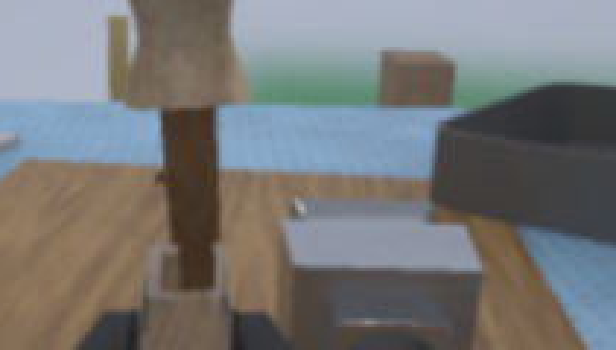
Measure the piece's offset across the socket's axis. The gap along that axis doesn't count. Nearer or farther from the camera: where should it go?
farther

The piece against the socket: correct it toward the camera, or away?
away

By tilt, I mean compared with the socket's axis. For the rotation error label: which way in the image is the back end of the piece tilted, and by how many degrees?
Left, 3.4°

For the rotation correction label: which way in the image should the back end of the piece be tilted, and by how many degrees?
Right, 3.4°

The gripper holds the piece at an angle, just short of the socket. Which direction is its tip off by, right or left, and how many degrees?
Right, 3.4 degrees

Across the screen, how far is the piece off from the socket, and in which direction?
2 mm to the right
